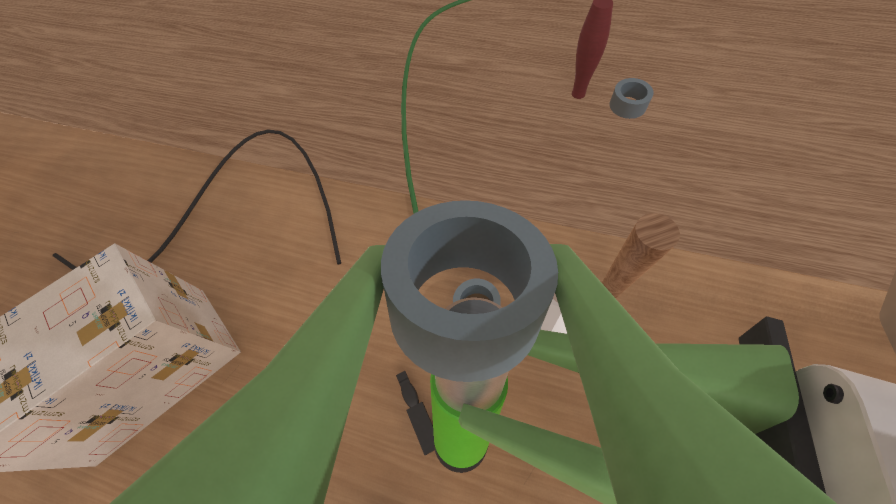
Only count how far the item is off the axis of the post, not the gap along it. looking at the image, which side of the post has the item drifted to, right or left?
left

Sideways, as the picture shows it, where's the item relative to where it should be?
Too far left

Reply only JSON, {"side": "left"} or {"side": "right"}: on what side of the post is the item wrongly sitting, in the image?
{"side": "left"}

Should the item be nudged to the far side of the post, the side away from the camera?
No

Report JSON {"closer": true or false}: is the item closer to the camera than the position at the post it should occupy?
{"closer": false}
